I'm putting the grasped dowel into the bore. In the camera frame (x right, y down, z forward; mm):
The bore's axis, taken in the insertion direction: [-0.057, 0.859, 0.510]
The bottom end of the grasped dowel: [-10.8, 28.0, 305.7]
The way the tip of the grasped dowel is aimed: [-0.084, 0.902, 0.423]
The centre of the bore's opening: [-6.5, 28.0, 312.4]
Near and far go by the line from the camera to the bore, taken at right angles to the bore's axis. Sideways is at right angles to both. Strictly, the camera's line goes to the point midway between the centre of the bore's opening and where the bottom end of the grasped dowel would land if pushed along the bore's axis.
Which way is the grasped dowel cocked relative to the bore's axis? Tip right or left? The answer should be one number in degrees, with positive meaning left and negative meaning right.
2

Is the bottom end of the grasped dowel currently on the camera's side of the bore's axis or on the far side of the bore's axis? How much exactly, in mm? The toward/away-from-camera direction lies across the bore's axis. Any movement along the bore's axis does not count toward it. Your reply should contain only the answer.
Camera's side, 5.8 mm

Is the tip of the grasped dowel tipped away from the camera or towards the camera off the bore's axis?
Towards

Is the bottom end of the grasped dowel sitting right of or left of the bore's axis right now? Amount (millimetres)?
Left, 4.5 mm
